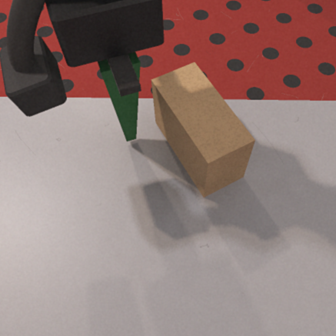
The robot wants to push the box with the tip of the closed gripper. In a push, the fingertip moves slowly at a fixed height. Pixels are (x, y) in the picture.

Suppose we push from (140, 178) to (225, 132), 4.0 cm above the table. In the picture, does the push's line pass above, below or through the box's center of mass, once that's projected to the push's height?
Below it

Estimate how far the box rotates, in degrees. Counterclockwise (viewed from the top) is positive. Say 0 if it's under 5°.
40
